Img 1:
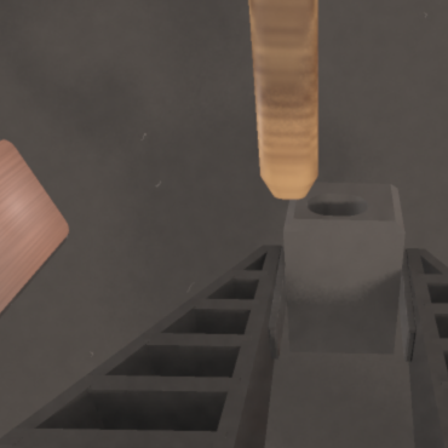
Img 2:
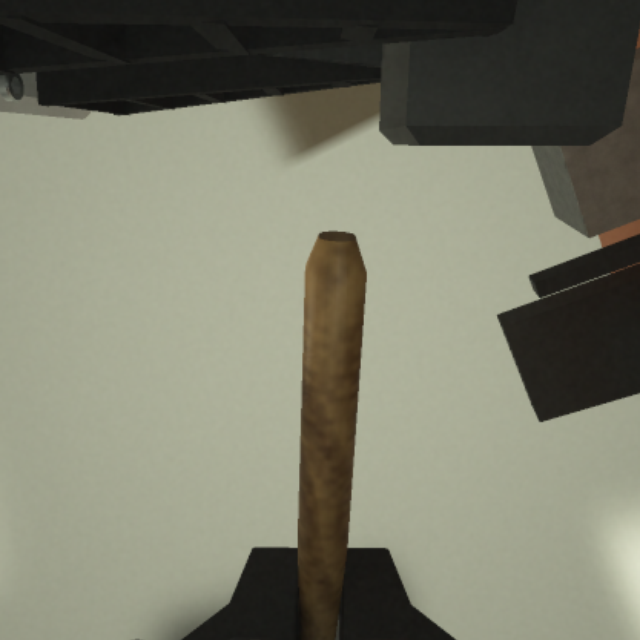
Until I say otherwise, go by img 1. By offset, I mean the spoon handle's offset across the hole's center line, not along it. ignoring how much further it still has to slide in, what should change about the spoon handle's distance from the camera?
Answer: make it farther

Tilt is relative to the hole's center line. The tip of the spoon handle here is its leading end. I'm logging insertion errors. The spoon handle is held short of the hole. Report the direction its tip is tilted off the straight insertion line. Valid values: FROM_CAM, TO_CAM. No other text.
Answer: FROM_CAM

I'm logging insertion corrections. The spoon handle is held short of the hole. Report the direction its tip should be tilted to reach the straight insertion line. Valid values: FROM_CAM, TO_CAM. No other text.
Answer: TO_CAM

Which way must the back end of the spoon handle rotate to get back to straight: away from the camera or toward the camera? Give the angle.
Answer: Away from the camera, 2°

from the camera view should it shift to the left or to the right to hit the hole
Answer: to the right

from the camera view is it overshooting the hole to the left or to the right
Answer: to the left
